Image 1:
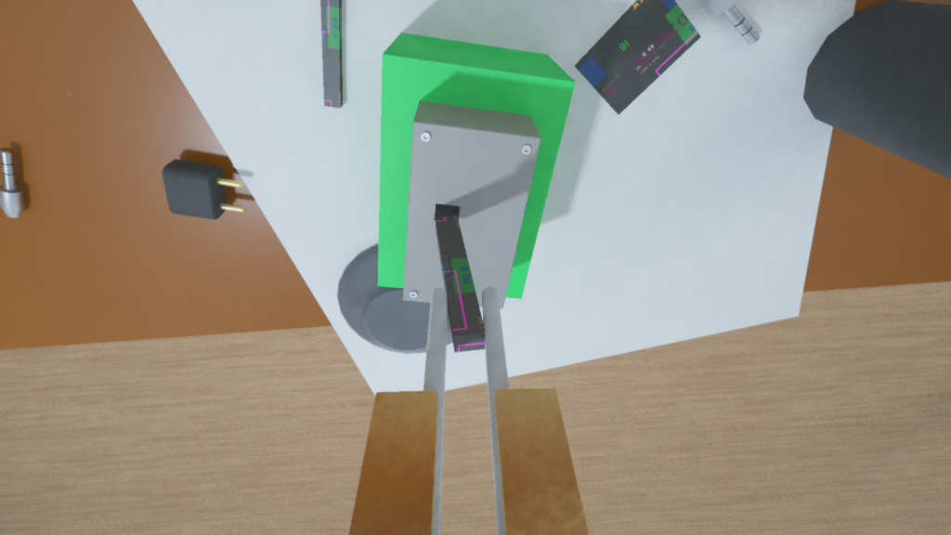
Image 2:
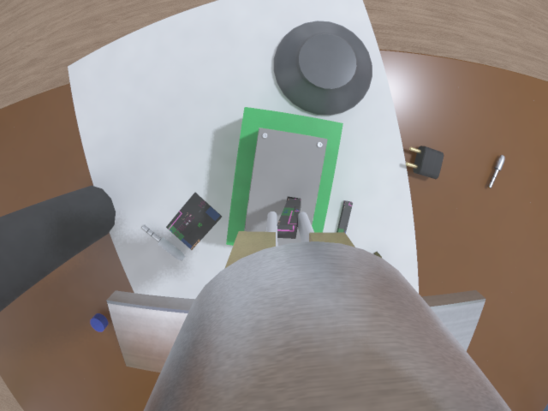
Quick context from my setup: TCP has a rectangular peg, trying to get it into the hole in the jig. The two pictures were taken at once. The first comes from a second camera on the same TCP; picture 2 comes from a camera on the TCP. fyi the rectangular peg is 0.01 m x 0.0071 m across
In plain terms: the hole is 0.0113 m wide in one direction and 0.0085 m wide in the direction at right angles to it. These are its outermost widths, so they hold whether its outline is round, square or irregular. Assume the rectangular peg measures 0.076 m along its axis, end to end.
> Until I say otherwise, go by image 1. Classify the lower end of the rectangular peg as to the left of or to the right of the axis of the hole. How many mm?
0 mm
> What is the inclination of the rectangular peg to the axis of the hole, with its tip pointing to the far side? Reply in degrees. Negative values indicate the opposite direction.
-1
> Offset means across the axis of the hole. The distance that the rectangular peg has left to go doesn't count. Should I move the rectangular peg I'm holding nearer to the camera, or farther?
I should move it nearer.
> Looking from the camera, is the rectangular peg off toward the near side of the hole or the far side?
Far side
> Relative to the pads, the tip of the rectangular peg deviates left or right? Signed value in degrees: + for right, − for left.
-7
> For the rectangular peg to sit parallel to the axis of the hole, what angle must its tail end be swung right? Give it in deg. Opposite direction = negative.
-7
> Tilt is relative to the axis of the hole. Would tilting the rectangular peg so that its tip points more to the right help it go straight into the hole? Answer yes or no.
yes
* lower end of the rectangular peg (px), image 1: (446, 223)
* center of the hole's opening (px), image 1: (447, 213)
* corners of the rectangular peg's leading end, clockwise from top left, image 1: (435, 217), (457, 215), (457, 229), (435, 231)
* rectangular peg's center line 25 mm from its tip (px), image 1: (452, 253)
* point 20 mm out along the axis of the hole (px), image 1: (446, 234)
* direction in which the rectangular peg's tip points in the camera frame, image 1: [-0.15, -0.57, 0.81]
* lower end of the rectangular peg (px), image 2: (294, 203)
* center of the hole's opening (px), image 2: (293, 202)
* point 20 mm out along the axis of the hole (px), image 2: (295, 208)
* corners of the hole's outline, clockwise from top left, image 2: (287, 196), (301, 198), (299, 208), (285, 206)
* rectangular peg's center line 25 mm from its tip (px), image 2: (292, 210)
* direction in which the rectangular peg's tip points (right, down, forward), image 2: [0.12, -0.20, 0.97]
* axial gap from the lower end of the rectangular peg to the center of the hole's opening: 7 mm
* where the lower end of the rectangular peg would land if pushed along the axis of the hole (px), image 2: (293, 201)
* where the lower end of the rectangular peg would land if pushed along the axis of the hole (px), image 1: (446, 215)
